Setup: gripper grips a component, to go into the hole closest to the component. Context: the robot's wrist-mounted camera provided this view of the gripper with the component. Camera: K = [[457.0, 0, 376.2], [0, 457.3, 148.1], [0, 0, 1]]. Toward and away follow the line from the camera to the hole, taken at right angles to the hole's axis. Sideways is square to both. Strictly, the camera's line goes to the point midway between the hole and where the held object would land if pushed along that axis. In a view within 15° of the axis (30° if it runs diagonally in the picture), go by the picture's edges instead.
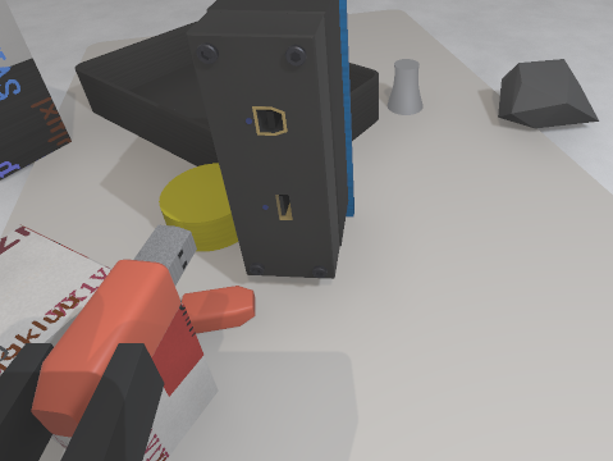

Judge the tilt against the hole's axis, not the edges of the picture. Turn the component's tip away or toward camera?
away

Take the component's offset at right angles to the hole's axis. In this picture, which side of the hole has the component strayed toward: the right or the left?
It has strayed toward the left.

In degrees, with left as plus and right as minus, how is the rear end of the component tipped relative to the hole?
+3°

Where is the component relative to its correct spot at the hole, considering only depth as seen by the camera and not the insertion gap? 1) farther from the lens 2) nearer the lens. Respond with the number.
1

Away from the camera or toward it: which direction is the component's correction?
Toward the camera.
